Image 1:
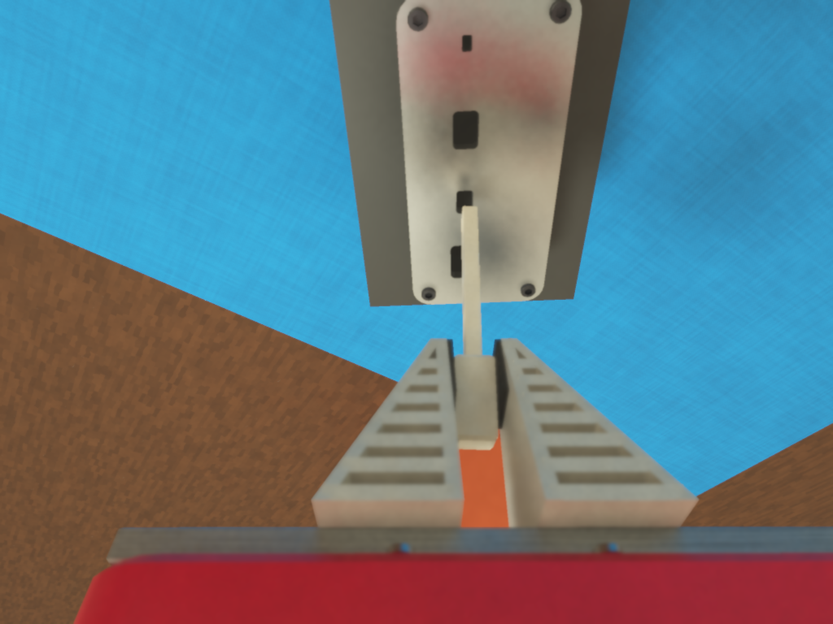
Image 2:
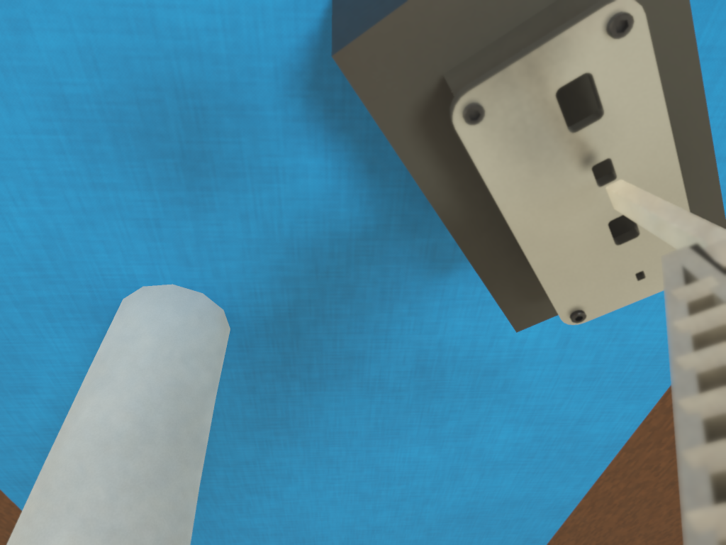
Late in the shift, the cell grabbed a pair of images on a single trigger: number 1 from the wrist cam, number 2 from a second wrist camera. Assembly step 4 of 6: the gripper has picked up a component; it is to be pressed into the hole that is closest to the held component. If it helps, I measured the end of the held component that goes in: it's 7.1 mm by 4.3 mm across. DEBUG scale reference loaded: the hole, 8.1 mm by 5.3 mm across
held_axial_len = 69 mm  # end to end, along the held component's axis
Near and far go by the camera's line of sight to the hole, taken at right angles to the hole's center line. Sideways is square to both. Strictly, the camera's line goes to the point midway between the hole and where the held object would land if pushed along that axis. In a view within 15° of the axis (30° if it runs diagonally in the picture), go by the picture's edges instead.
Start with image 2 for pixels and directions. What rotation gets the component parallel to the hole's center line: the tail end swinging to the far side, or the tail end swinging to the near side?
far side
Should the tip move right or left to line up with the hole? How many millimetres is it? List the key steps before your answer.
Tip at [618, 194], hole at [604, 172]
Gap along the axis ≈ 9.0 mm
Pushed straight in, it lands at [602, 177]
Its miss has a component of 4.0 px left
Scale that way ≈ 4.12 px/mm
Offset = 4.0 / 4.12 = 1.0 mm
Final answer: 1.0 mm right
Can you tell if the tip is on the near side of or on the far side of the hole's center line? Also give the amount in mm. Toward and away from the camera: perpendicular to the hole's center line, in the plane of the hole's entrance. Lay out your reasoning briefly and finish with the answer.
Image 2: tip at [618, 194], hole at [604, 172]
Image 1: tip at [469, 213], hole at [464, 202]
Let g be the gap along the axis, d the offset away from image 2's camera, and s the offset to the right in image 2
s ≈ -1.0 mm
In image 2 it looks 6.6 mm out along the axis: 0.65 g + 0.76 d = 6.6
In image 1 it looks 3.6 mm out along the axis: 0.5 g - 0.86 d + 0.11 s = 3.6
Solving: g = 9.0 mm, d = 0.9 mm
Final answer: 0.9 mm to the far side
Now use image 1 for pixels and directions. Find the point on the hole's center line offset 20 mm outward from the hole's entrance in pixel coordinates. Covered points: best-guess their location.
[469, 237]
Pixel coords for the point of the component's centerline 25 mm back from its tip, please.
[470, 284]
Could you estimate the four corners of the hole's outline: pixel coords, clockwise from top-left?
[456, 191], [473, 190], [472, 213], [456, 213]
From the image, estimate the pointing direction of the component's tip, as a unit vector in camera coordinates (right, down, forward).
[0.03, -0.87, 0.49]
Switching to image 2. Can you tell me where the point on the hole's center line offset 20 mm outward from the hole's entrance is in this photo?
[641, 213]
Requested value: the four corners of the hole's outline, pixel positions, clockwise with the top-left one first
[590, 167], [610, 156], [617, 178], [598, 188]
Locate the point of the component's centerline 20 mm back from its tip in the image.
[654, 215]
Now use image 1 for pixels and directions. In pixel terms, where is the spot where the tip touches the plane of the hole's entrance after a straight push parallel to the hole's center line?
[466, 198]
